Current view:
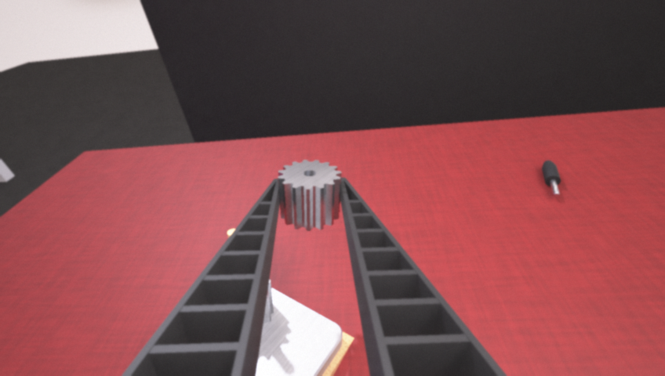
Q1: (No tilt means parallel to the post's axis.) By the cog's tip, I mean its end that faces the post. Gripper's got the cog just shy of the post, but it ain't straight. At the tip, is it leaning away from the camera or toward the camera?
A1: Away
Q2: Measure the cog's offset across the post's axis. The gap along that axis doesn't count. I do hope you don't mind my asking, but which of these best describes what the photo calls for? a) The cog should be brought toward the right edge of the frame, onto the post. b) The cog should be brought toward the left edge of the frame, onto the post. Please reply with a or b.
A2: b
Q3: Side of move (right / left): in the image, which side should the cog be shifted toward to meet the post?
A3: Left
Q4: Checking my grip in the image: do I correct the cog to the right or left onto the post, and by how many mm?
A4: Left, 37.7 mm
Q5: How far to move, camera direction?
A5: 8.7 mm toward the camera.
